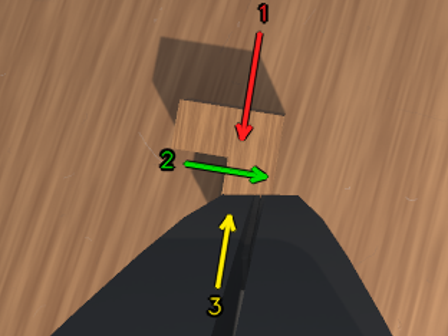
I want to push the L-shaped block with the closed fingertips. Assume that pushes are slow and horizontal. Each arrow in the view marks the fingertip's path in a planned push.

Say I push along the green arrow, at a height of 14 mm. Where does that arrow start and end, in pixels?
From (186, 163) to (264, 176)

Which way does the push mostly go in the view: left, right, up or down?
right

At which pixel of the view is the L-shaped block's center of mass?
(238, 160)

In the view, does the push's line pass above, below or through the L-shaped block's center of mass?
Below it

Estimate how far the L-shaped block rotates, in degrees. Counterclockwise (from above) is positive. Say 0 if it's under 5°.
21
